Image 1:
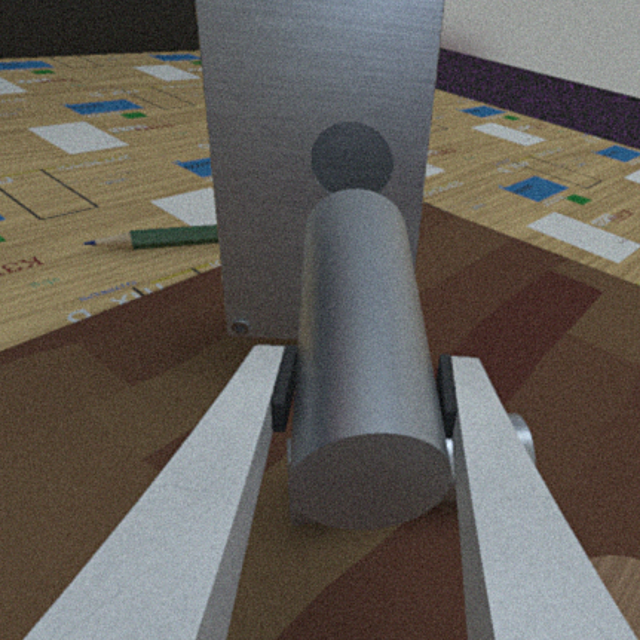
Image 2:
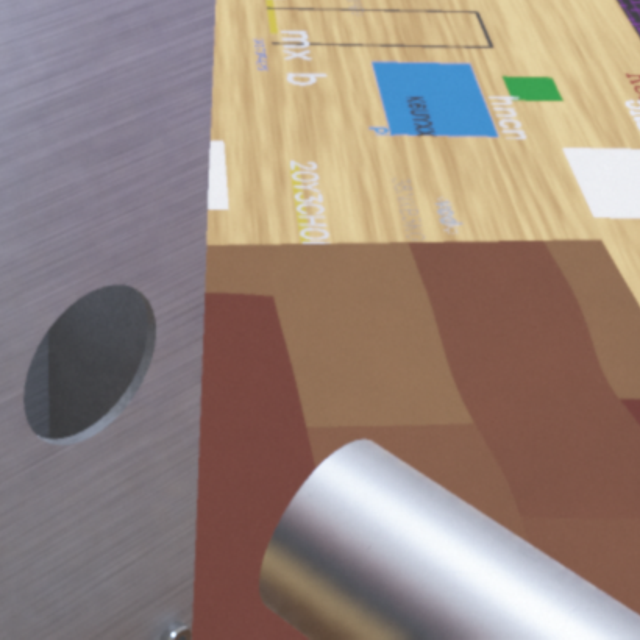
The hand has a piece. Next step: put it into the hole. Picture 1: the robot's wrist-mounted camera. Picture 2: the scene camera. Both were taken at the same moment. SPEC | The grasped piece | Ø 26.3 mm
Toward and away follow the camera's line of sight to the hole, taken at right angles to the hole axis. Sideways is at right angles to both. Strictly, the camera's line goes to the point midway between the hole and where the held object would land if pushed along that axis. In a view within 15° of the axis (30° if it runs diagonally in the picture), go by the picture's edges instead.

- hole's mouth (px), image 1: (352, 163)
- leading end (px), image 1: (356, 234)
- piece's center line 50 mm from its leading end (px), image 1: (364, 367)
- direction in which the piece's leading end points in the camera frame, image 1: [-0.15, -0.63, 0.76]
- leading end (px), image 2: (321, 524)
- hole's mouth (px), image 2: (92, 365)
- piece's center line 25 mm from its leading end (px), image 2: (476, 633)
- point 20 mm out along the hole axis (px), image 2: (183, 427)
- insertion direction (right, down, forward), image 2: [-0.67, -0.32, 0.67]
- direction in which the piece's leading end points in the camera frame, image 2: [-0.71, -0.39, 0.58]
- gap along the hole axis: 43.9 mm
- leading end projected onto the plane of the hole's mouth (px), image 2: (107, 379)
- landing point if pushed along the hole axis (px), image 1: (361, 176)

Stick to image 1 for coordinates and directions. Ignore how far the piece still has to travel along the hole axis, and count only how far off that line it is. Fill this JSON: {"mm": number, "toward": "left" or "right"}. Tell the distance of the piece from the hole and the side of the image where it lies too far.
{"mm": 3.5, "toward": "right"}

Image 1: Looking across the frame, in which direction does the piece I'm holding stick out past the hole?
To the right.

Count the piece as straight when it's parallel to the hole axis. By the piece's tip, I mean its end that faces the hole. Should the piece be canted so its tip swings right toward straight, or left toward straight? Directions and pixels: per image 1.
Right

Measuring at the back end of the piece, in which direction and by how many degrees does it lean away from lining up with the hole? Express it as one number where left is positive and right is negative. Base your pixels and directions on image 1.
-5°

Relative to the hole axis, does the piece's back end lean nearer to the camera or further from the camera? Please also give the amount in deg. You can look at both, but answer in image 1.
further, 6°

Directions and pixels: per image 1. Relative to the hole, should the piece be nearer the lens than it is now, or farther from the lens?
Nearer

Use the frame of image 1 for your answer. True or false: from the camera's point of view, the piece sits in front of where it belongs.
False
